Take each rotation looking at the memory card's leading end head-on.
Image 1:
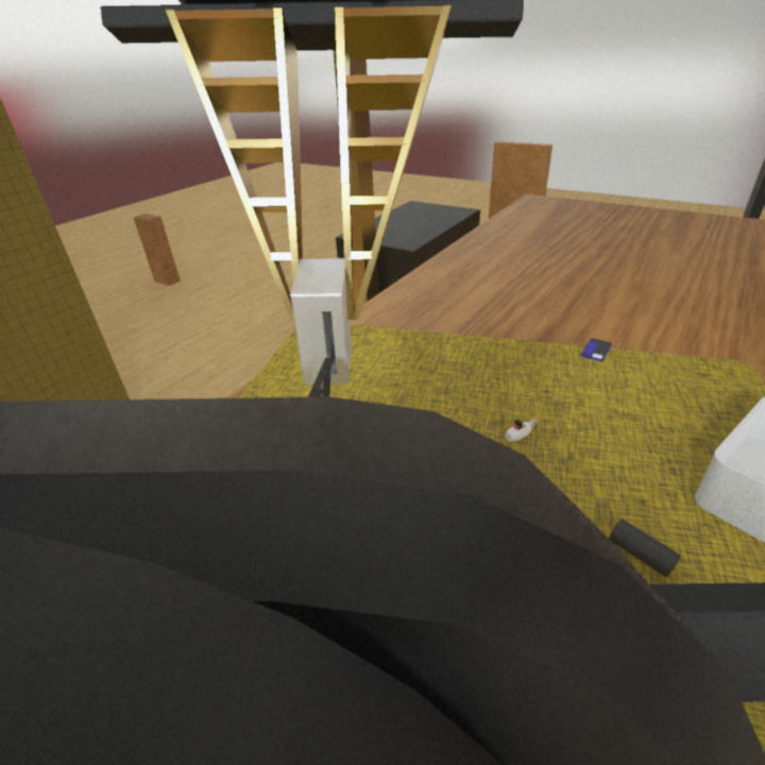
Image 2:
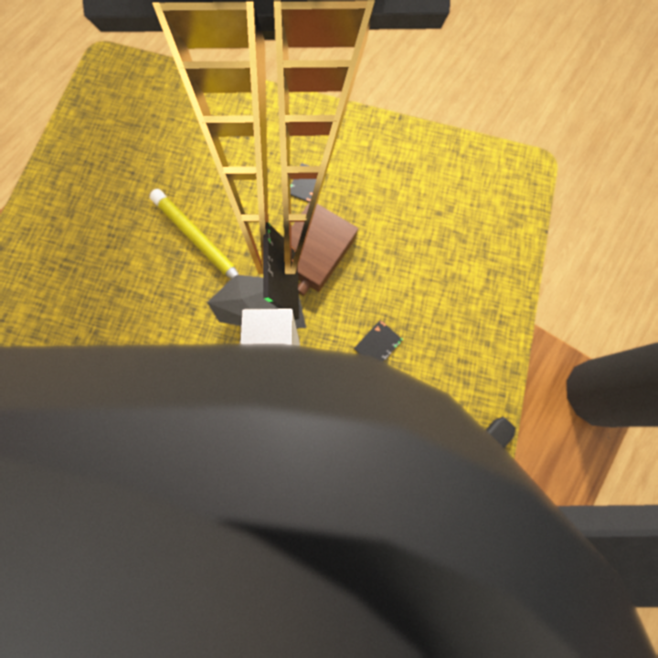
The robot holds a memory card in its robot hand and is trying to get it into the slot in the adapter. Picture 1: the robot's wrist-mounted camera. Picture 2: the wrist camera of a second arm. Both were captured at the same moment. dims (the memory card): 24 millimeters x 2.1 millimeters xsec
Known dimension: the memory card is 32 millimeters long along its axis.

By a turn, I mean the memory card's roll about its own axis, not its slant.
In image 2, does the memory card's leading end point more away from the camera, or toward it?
toward
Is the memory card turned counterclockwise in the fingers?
yes
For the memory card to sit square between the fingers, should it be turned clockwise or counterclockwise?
clockwise
